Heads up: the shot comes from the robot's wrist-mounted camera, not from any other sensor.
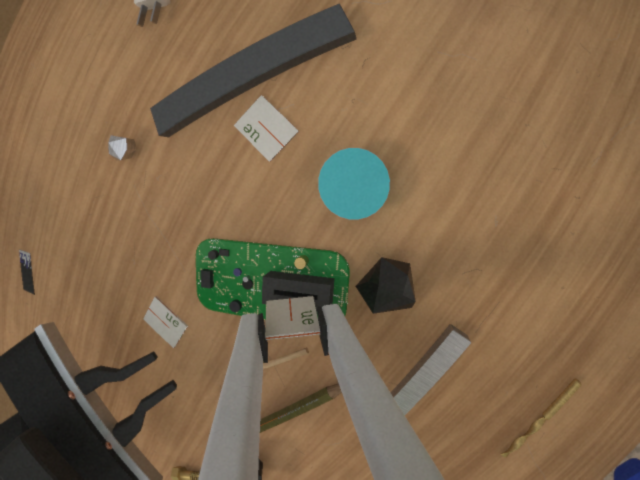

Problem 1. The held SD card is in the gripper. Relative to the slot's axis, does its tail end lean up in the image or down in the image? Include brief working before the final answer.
Leading end at (289,300)
30 mm back along its center line: (292,333)
If it were straight, that would be at (271,322)
The difference has a component of 10.6 px down in the image
At about 2.09 px/mm, that's 10.6 / 2.09 = 5.1 mm
Its tail end leans asin(5.1 / 30) = 10° that way, so its leading end points up in the image
Answer: Down

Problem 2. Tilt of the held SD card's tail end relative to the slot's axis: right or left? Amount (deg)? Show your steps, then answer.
Leading end at (289,300)
30 mm back along its center line: (292,333)
If it were straight, that would be at (271,322)
The difference has a component of 19.8 px right
At about 2.2 px/mm, that's 19.8 / 2.2 = 9.0 mm
Its tail end leans asin(9.0 / 30) = 17° that way, so its leading end points left
Answer: Right, 17 deg

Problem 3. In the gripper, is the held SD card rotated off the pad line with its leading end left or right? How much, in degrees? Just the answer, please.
Right, 1 deg

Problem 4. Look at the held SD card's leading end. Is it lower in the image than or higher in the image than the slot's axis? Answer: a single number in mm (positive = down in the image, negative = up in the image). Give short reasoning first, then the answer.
Leading end at (289,300), slot at (295,294)
Gap along the axis ≈ 9.5 mm
Pushed straight in, it lands at (294,294)
Its miss has a component of 0.4 px up in the image
Scale that way ≈ 1.76 px/mm
Offset = 0.4 / 1.76 = 0.2 mm
Answer: -0.2

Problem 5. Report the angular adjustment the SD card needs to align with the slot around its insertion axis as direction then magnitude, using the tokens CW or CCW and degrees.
CW 7

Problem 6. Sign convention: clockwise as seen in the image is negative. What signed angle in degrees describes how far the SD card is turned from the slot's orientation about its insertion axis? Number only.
7
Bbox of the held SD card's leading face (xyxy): [266, 295, 313, 304]
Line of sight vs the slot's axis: 24 deg
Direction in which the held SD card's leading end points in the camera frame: [-0.14, -0.35, 0.93]
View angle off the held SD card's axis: 29 deg
